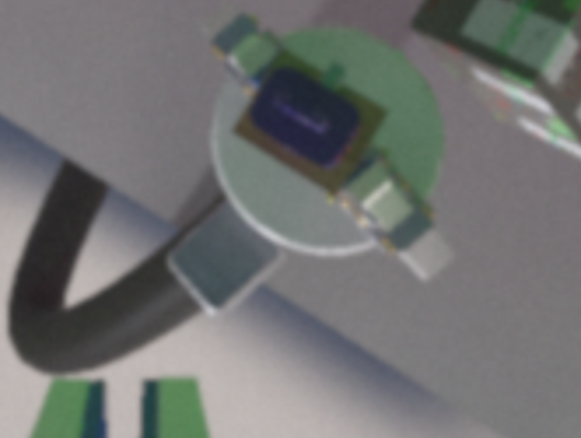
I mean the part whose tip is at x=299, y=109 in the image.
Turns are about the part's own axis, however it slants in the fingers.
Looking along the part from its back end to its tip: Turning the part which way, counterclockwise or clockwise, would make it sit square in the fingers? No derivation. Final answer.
counterclockwise
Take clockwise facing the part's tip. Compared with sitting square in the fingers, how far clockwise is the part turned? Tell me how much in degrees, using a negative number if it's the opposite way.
-18
